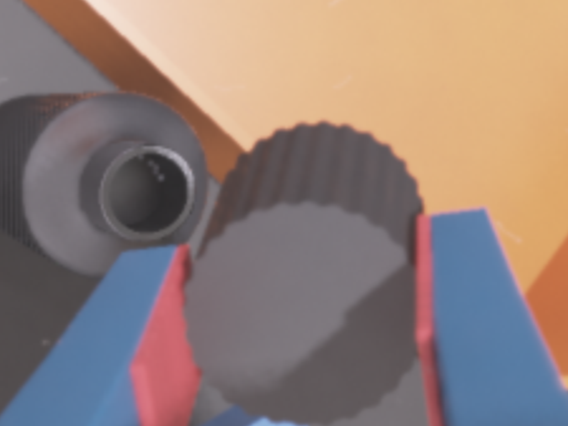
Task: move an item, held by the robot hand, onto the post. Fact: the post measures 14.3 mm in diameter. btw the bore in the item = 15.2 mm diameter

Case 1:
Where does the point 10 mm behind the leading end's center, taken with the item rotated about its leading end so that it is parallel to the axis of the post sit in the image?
(358,228)

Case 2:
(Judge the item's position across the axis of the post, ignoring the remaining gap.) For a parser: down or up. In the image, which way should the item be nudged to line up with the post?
down

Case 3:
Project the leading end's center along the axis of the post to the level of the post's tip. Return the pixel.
(131,178)

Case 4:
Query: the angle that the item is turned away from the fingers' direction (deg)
0

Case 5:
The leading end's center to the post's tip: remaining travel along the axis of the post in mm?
Can't tell exactly from nearly end-on: about 77 to 100 mm. A side view would settle it.

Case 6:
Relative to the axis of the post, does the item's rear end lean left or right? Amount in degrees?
22 degrees left

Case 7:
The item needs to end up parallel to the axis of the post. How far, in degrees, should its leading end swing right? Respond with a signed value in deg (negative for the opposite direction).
-22

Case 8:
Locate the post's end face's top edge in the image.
(150,143)

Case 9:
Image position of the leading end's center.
(320,219)

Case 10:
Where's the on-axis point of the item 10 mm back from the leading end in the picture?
(312,266)

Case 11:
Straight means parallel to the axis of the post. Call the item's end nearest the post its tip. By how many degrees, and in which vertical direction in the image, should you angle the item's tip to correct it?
19° down

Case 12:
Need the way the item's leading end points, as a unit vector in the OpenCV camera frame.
[-0.04, -0.19, 0.98]

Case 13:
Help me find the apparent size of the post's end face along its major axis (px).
100

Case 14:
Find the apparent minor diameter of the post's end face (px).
94

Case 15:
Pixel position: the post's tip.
(149,192)
